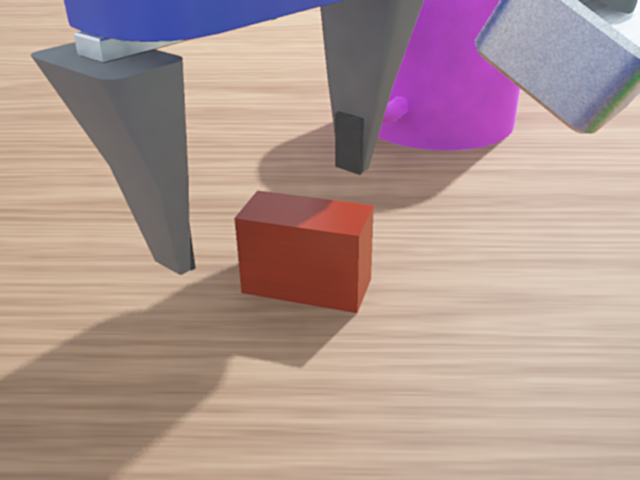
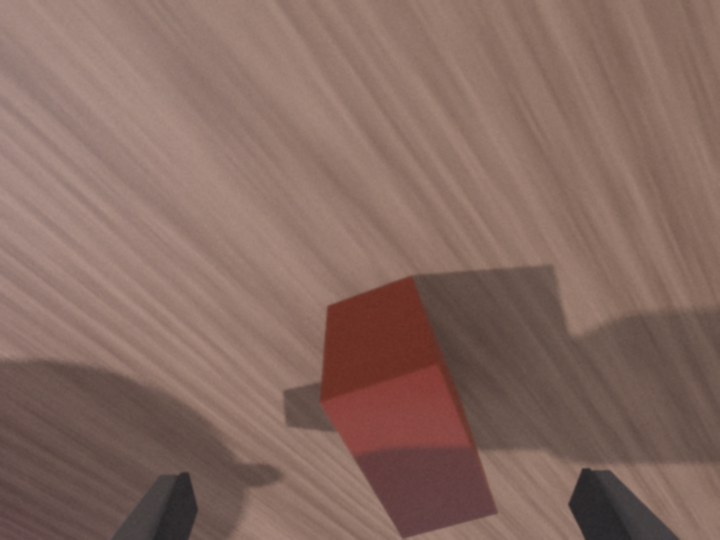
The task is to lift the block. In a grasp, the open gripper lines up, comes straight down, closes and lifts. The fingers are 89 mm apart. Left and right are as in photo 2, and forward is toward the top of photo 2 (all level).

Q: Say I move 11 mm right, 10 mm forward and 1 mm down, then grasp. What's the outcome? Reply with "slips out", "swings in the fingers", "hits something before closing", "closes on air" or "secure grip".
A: secure grip
